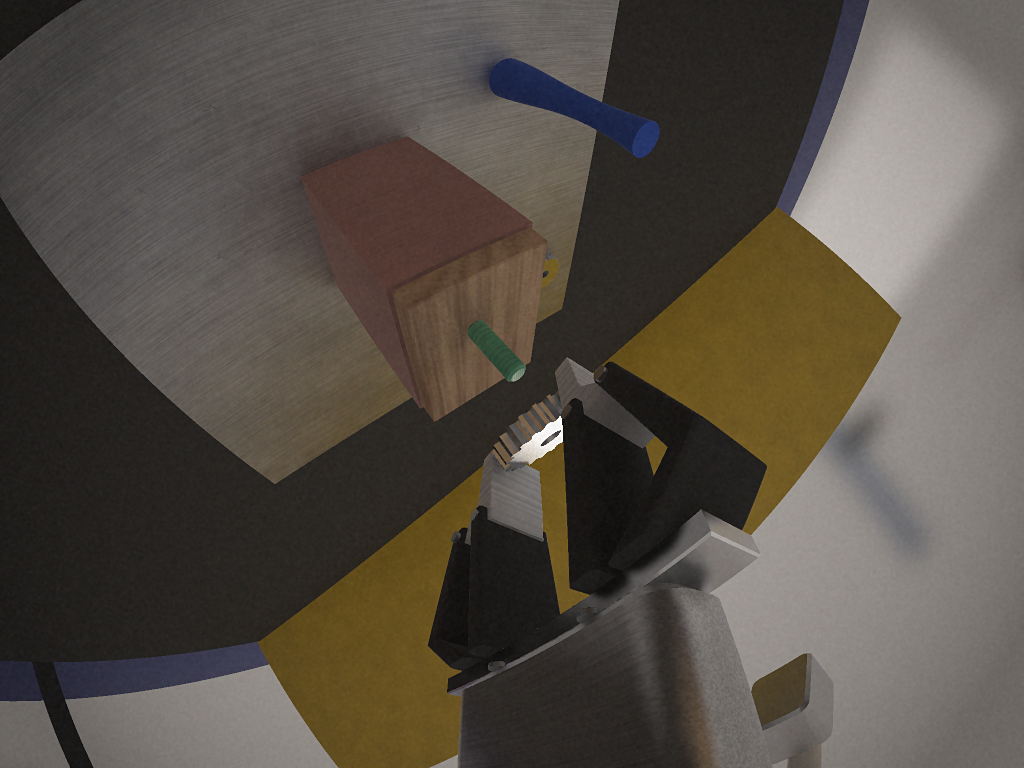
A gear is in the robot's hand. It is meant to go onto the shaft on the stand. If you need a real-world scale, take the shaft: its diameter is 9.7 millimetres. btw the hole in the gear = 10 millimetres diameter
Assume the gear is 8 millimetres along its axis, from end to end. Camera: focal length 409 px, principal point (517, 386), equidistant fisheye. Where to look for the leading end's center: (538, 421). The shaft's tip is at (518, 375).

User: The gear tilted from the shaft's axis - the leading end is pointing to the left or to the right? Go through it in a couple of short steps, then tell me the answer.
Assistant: Leading end at (538, 421)
10 mm back along its center line: (553, 441)
If it were straight, that would be at (554, 440)
The difference has a component of 1.7 px to the left
At about 2.61 px/mm, that's 1.7 / 2.61 = 0.7 mm
Its rear end leans asin(0.7 / 10) = 4° that way, so its leading end points to the right
=> Right

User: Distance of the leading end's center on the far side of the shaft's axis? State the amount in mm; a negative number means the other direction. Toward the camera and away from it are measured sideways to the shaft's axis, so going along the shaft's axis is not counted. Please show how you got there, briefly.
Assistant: Leading end at (538, 421), shaft at (518, 375)
Gap along the axis ≈ 20.3 mm
Pushed straight on, it lands at (506, 385)
Its miss has a component of 0.1 px further from the camera
Scale that way ≈ 0.97 px/mm
Offset = 0.1 / 0.97 = 0.1 mm
=> +0.1

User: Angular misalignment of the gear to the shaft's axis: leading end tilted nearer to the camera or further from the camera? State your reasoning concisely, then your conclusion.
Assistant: If it were straight, the gear would be seen about 73° from end-on
It's seen about 75° from end-on
Its rear end leans 75 - 73 = 2° further from the camera, so its leading end points nearer to the camera
=> Nearer
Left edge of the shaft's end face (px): (511, 380)
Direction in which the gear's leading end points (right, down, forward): [-0.57, -0.74, 0.35]
